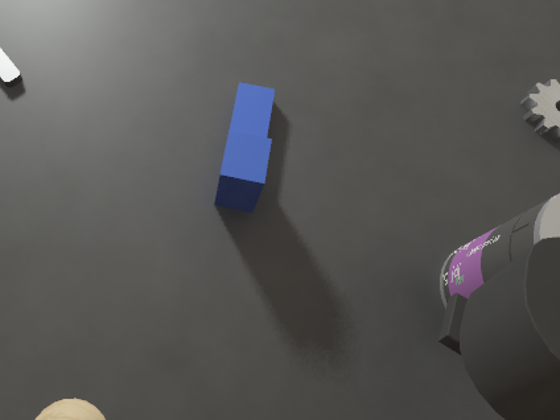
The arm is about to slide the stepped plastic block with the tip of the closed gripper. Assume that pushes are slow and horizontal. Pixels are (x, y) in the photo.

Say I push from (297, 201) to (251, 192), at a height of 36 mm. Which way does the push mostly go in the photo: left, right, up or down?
left

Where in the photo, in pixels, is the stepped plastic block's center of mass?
(244, 156)

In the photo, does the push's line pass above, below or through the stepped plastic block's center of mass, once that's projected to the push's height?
Below it

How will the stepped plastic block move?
It slides, and turns clockwise by about 15° (seen from above).
